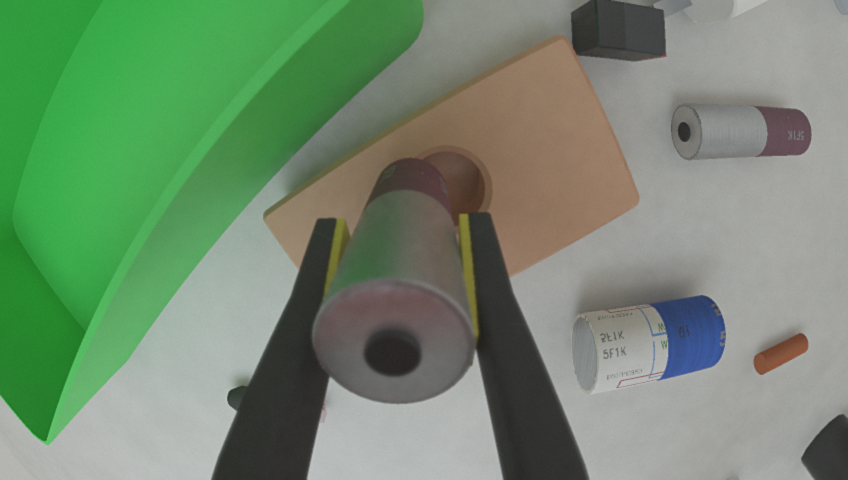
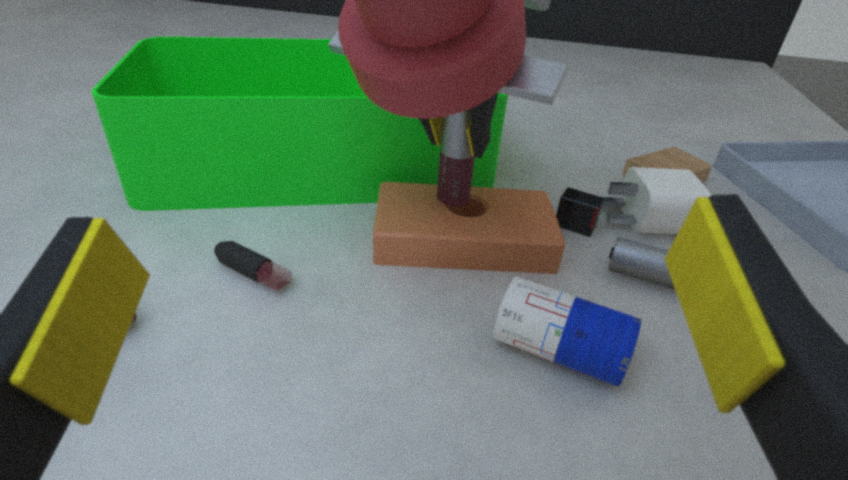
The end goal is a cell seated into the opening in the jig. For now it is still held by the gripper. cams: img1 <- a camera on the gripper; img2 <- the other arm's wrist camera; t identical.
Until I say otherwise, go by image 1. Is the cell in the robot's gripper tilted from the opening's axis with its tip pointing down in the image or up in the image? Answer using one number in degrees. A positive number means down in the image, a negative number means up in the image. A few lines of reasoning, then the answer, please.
Tip at [410, 192]
50 mm back along its center line: [401, 275]
If it were straight, that would be at [393, 258]
The difference has a component of 17.6 px down in the image
At about 5.41 px/mm, that's 17.6 / 5.41 = 3.3 mm
Its tail end leans asin(3.3 / 50) = 4° that way, so its tip points up in the image
Answer: -4
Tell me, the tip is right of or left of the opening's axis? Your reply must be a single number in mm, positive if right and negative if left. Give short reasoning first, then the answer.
Tip at [410, 192], opening at [446, 191]
Gap along the axis ≈ 2.3 mm
Pushed straight in, it lands at [411, 191]
Its miss has a component of 35.2 px left
Scale that way ≈ 3.38 px/mm
Offset = 35.2 / 3.38 = 10.4 mm
Answer: -10.4
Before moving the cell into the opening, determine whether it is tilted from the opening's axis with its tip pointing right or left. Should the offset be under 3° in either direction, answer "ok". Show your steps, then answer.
Tip at [410, 192]
50 mm back along its center line: [401, 275]
If it were straight, that would be at [393, 258]
The difference has a component of 7.4 px right
At about 5.88 px/mm, that's 7.4 / 5.88 = 1.3 mm
Its tail end leans asin(1.3 / 50) = 1° that way, so its tip points left
Answer: ok
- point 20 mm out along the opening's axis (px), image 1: [448, 209]
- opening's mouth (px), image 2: [467, 205]
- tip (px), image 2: [453, 196]
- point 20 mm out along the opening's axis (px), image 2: [470, 176]
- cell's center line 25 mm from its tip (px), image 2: [456, 162]
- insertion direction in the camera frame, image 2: [-0.06, 0.81, 0.59]
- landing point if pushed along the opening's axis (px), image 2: [452, 199]
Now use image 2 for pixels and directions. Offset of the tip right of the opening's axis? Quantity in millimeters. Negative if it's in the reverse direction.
-9.4
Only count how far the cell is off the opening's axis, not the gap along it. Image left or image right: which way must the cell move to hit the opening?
Image right
